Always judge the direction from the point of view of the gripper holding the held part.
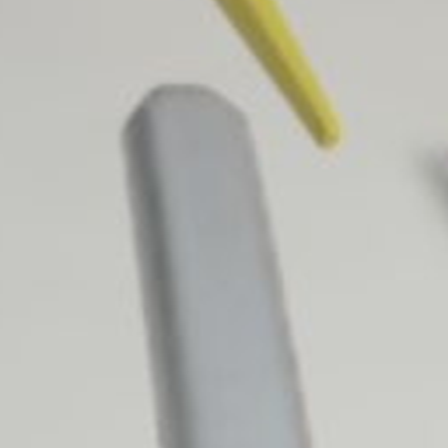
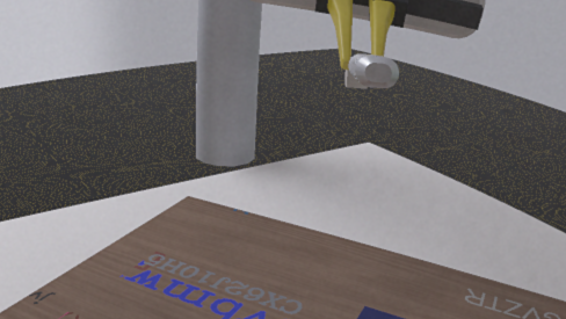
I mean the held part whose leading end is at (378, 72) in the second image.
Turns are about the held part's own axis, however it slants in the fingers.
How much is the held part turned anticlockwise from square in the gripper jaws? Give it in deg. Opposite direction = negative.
-6
